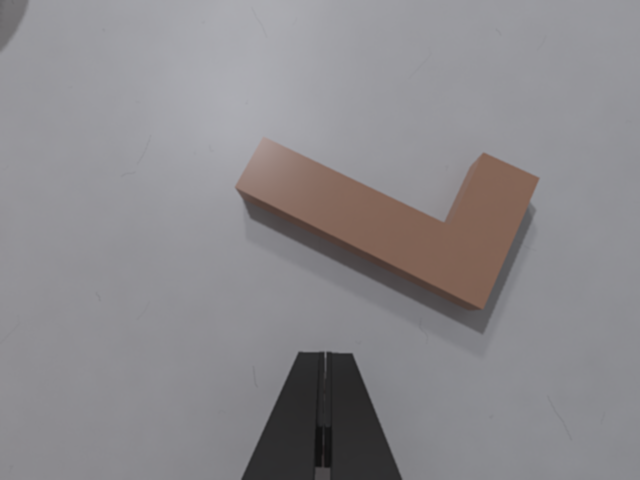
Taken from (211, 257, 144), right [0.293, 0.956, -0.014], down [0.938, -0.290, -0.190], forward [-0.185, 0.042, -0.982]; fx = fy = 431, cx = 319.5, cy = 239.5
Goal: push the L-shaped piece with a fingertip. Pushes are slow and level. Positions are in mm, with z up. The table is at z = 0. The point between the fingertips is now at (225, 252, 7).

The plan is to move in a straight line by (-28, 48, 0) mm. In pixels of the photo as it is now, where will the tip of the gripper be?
(441, 240)

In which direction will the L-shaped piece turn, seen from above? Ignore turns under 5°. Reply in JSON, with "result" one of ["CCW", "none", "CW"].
{"result": "CCW"}

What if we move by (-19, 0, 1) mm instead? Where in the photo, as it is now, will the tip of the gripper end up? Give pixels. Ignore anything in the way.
(307, 309)

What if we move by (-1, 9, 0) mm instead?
(351, 356)
